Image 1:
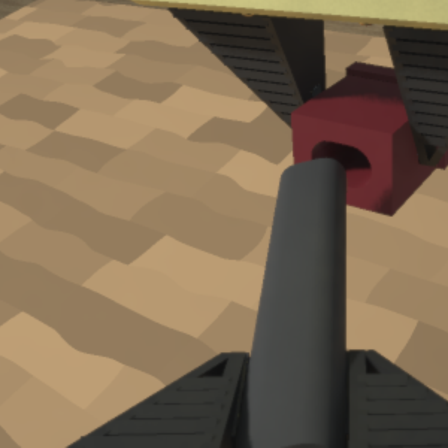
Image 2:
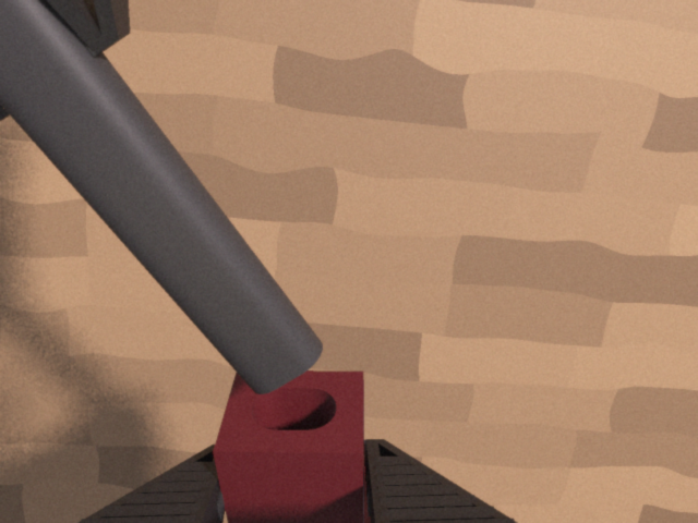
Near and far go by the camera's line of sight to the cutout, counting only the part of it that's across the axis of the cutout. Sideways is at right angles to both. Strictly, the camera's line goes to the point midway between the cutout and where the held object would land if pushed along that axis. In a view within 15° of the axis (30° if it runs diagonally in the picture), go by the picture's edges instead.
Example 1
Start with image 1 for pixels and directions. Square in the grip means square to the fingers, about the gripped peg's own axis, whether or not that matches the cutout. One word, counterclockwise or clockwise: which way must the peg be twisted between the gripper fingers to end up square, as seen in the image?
clockwise

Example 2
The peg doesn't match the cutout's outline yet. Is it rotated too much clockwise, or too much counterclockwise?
It's rotated too much counterclockwise.

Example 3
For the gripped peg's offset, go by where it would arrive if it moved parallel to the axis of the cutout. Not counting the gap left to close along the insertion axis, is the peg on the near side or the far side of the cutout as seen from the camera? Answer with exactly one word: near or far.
near

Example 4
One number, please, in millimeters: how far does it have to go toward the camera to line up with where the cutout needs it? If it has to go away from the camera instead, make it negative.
-1.9 mm

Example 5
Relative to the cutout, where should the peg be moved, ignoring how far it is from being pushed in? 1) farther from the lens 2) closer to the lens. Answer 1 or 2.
1

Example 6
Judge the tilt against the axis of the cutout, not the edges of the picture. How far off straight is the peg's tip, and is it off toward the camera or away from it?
21.0°, away from the camera

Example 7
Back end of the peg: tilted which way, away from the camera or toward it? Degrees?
Toward the camera, 21.0°

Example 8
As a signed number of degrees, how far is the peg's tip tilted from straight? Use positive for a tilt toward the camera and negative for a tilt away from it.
-21.0°

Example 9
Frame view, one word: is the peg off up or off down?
up

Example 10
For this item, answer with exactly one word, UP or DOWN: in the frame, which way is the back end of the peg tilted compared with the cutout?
DOWN
